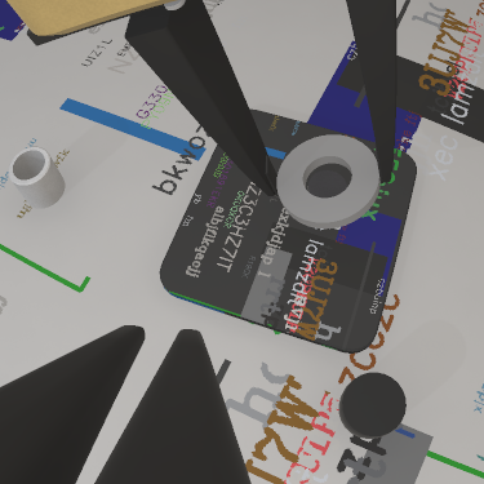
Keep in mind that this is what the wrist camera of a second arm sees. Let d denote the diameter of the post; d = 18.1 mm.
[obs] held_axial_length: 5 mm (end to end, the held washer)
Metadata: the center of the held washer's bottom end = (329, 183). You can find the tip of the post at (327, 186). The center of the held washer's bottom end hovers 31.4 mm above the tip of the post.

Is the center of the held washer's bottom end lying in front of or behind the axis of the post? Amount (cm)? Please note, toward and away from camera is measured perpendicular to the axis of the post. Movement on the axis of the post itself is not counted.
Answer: 1.8 cm in front

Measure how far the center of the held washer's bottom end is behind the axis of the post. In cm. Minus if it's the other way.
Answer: -1.8

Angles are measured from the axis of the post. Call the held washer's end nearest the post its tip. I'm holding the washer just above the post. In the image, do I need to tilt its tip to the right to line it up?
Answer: No

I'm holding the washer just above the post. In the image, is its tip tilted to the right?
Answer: Yes
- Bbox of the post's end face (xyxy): [308, 170, 347, 203]
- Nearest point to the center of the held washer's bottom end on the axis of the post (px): (335, 146)
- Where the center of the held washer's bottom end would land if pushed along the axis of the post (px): (322, 221)
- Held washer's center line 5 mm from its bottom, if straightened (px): (330, 176)
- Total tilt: 16 deg
